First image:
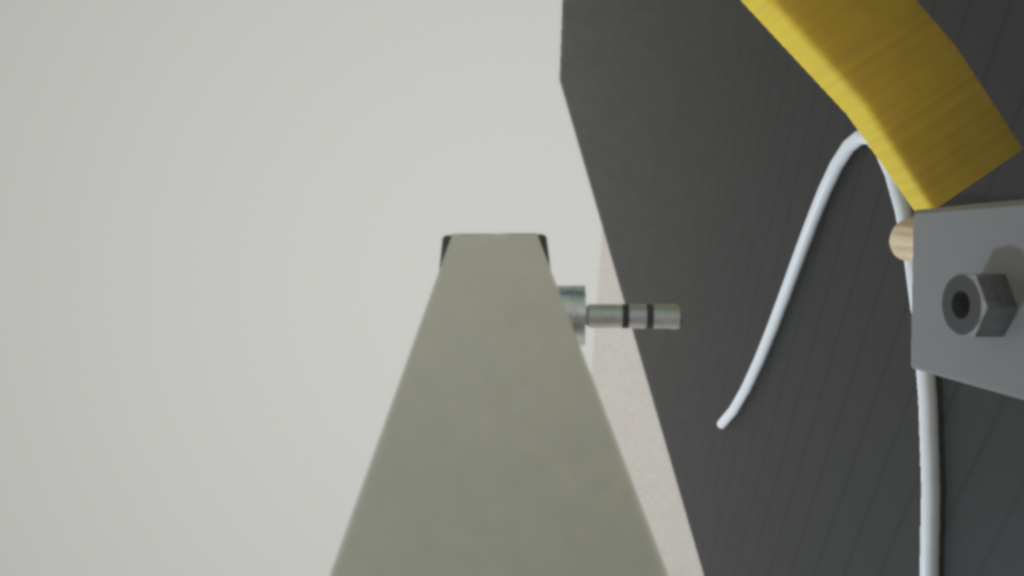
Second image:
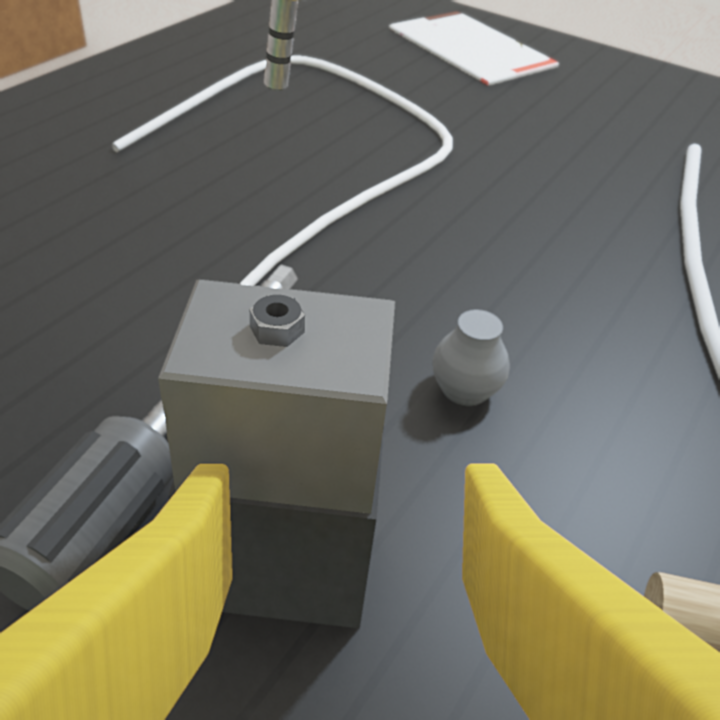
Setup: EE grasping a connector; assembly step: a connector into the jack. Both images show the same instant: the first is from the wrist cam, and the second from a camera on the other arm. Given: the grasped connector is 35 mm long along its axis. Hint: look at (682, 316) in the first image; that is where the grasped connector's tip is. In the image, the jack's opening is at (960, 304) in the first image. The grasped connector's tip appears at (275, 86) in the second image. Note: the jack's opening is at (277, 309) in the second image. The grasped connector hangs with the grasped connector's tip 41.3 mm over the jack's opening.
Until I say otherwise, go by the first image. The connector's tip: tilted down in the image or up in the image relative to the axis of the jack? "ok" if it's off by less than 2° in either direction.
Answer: ok
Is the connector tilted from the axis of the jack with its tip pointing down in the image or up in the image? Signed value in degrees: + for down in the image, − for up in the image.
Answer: 1
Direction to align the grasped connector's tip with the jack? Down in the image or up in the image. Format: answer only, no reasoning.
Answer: Up
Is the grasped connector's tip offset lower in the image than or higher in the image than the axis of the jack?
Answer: Lower
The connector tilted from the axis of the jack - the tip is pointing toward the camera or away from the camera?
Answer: Toward
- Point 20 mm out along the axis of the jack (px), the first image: (826, 306)
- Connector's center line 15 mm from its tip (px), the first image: (578, 315)
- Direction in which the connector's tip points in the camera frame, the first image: [1.00, 0.01, -0.08]
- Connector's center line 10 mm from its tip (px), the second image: (283, 17)
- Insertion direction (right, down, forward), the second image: [-0.06, 0.72, 0.69]
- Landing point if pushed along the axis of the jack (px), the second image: (276, 305)
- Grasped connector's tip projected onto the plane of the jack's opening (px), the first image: (962, 313)
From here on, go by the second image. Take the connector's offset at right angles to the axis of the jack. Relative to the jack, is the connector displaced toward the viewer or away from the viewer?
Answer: Away from the viewer
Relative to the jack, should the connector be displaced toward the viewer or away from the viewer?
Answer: Toward the viewer
